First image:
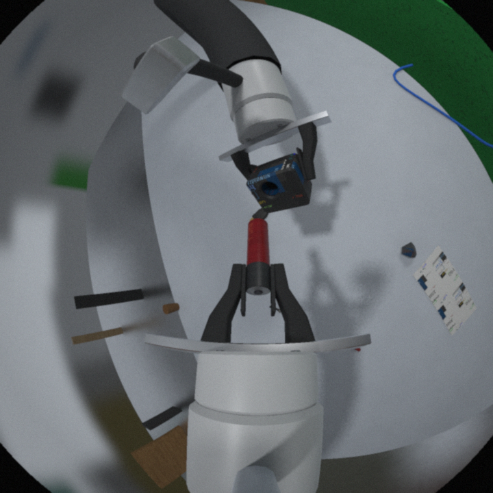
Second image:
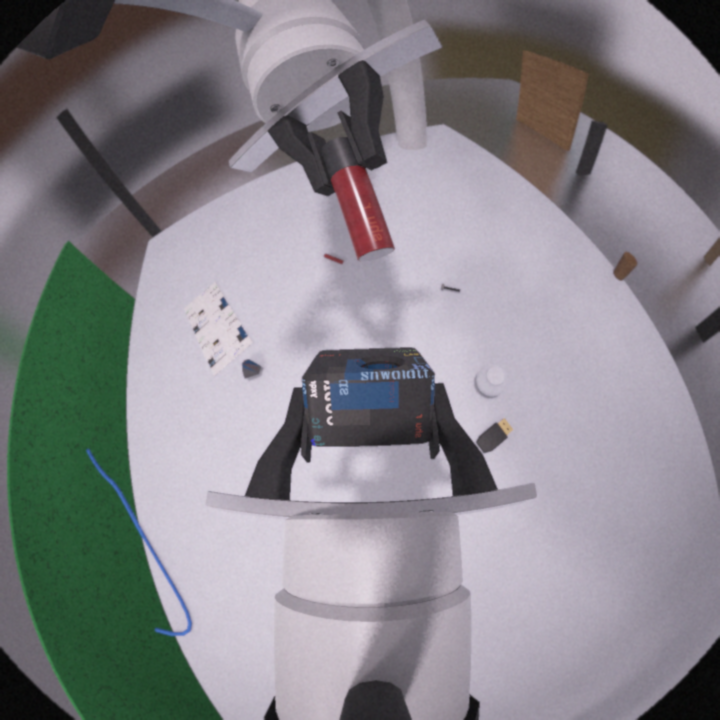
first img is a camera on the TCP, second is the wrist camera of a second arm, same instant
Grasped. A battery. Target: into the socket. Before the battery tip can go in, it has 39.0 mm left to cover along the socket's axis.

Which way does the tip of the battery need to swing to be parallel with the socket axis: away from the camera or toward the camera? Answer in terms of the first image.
toward
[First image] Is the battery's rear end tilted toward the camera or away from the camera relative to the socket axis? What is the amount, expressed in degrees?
5° toward
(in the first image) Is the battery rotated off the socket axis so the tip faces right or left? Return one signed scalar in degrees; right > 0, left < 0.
-16
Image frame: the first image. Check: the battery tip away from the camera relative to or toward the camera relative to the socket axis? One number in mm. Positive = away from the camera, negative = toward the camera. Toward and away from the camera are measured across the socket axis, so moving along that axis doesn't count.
1
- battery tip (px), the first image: (257, 225)
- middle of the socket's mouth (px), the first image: (269, 190)
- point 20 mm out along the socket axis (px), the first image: (263, 205)
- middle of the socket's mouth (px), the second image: (380, 362)
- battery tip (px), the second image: (376, 255)
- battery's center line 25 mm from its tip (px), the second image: (356, 195)
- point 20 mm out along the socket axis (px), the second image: (379, 307)
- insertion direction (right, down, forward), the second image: [0.04, 0.97, 0.25]
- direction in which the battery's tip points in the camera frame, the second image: [0.29, 0.95, 0.09]
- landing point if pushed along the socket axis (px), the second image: (379, 360)
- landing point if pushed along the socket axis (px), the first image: (270, 192)
